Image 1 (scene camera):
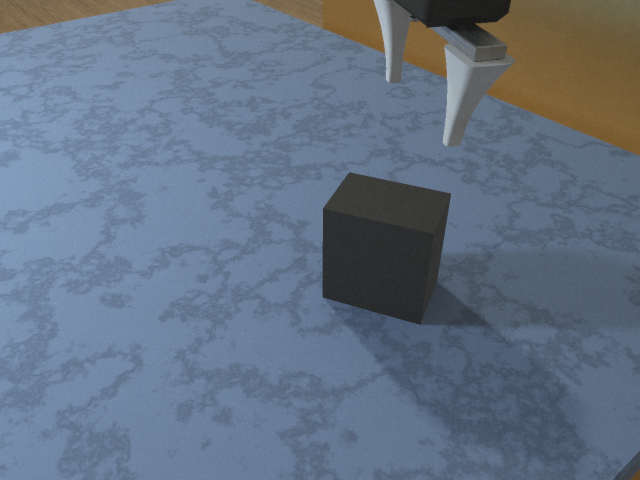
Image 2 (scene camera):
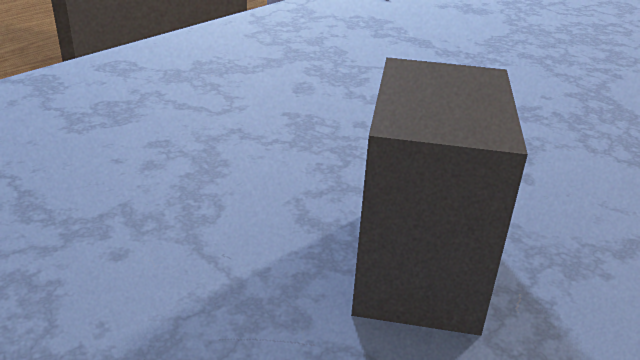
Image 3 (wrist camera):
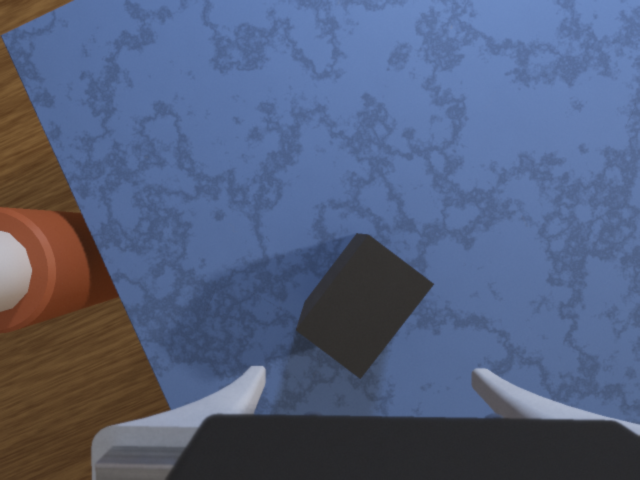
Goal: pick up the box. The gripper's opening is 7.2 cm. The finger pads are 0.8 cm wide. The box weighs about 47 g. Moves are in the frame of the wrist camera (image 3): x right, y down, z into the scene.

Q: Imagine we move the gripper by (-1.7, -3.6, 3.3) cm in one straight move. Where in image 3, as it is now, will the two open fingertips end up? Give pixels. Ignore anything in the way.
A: (239, 265) and (398, 266)

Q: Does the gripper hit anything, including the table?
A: No
